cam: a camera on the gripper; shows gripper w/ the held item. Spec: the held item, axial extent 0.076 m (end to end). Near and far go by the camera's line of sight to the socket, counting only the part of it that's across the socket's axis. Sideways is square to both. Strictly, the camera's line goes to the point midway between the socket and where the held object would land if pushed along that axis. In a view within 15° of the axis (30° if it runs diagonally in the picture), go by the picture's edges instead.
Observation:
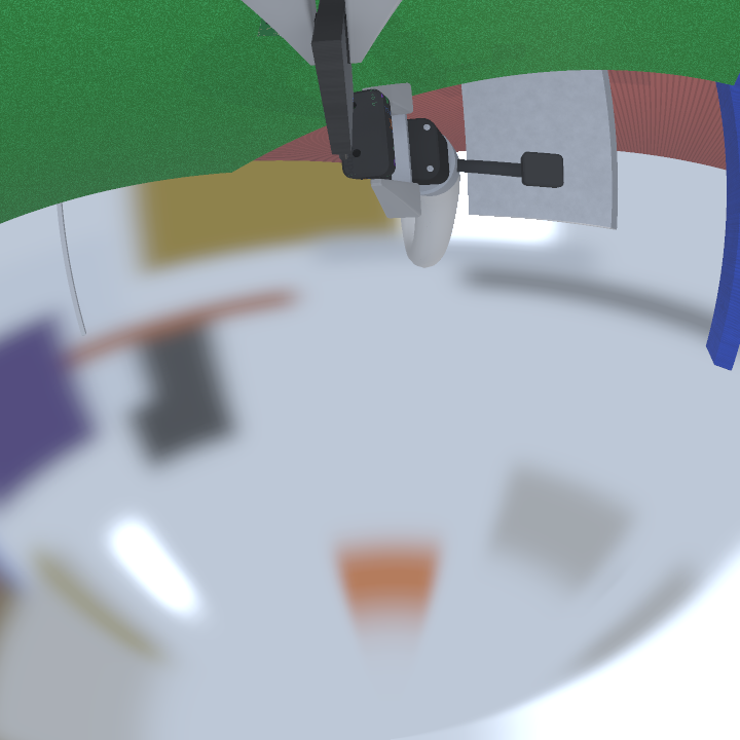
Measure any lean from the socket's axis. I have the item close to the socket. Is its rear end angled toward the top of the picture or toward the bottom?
Top

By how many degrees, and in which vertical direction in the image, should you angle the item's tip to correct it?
33° up

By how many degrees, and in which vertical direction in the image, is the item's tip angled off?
33° down

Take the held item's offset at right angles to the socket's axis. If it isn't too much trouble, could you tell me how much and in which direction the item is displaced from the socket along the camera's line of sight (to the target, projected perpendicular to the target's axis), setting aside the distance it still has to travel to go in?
7 mm toward the camera

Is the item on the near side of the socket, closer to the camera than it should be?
Yes

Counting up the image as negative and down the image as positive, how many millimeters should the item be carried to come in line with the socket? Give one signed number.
-5 mm

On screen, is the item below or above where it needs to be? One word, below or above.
below

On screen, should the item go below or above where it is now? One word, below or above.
above

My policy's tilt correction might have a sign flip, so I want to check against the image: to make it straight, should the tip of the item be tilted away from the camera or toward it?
The tip should be tilted toward the camera.

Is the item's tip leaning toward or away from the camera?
It's leaning away from the camera.
